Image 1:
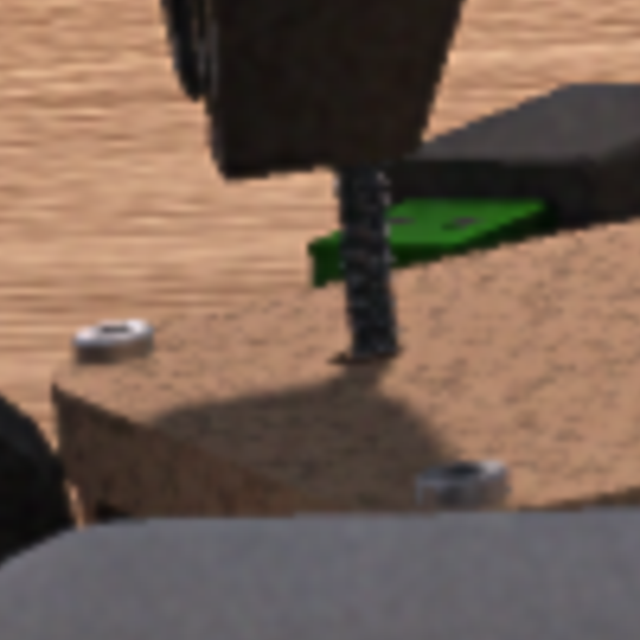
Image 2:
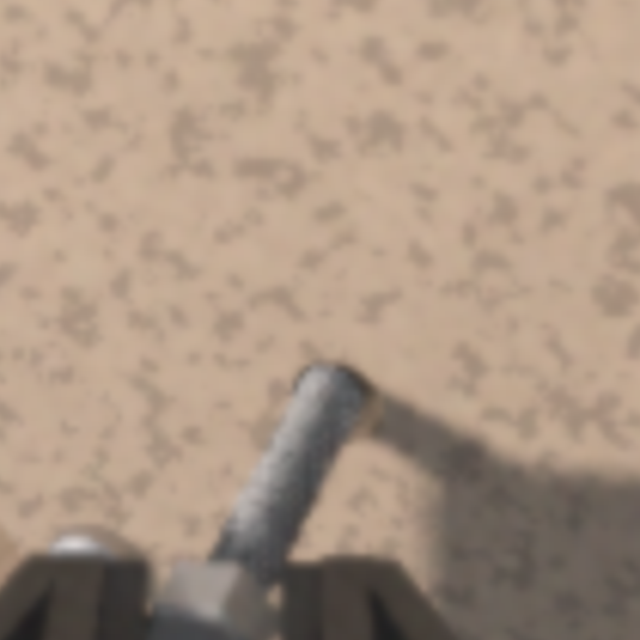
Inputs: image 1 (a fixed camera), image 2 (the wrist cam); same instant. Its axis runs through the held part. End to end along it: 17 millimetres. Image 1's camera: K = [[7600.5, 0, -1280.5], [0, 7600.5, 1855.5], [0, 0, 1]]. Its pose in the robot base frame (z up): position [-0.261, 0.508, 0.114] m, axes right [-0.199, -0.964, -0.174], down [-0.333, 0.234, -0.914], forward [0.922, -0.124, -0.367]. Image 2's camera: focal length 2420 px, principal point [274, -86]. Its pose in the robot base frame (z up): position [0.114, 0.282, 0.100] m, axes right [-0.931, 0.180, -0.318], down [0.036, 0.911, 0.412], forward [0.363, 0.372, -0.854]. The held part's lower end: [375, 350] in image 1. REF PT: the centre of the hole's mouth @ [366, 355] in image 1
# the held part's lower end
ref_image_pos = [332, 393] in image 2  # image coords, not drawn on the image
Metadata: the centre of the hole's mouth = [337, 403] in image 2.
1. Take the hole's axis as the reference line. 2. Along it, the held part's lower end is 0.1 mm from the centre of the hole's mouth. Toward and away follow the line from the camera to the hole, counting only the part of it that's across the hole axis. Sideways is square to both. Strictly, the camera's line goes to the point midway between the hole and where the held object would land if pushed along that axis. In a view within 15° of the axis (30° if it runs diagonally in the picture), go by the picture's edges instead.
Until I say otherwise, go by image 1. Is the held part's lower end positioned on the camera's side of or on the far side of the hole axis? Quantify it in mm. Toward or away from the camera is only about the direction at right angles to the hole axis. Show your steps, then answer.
Image 1: tip at [375, 350], hole at [366, 355]
Image 2: tip at [332, 393], hole at [337, 403]
Let g be the gap along the axis, d the offset away from image 1's camera, and s the offset to the right in image 1
s ≈ 0.5 mm
In image 1 it looks 0.2 mm out along the axis: 0.98 g + 0.22 d = 0.2
In image 2 it looks -0.4 mm across the axis (right is positive): -0.99 d - 0.17 s = -0.4
Solving: g = 0.1 mm, d = 0.3 mm
Answer: far side, 0.3 mm
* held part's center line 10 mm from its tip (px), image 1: [358, 177]
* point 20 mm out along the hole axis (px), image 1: [332, 7]
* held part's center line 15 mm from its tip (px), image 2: [218, 617]
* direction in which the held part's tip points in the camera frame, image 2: [0.32, -0.41, 0.85]
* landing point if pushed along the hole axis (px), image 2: [333, 391]
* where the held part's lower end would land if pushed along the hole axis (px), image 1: [375, 353]
